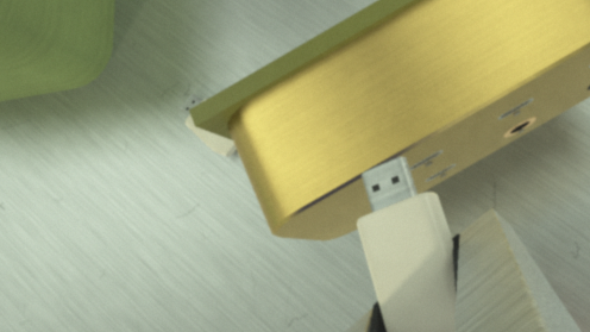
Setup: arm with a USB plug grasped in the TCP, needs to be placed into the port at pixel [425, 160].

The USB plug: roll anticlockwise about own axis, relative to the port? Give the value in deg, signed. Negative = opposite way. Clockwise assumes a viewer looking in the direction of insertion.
13
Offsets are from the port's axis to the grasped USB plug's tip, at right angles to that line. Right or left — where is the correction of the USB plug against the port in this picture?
Right
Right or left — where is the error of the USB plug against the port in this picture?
Left
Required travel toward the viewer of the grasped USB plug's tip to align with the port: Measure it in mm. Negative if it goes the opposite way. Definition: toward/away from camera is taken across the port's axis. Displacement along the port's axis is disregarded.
-45.4
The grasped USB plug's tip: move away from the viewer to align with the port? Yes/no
Yes
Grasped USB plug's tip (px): (383, 164)
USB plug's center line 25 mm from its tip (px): (431, 321)
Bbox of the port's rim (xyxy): [409, 151, 440, 169]
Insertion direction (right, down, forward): [-0.46, -0.82, 0.34]
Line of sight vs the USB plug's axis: 78°
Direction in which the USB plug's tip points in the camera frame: [-0.31, -0.89, 0.32]
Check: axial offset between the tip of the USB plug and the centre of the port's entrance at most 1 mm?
No
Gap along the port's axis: 7.5 mm
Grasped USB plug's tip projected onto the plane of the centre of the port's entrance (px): (363, 126)
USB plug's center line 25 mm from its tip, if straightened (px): (456, 309)
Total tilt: 10°
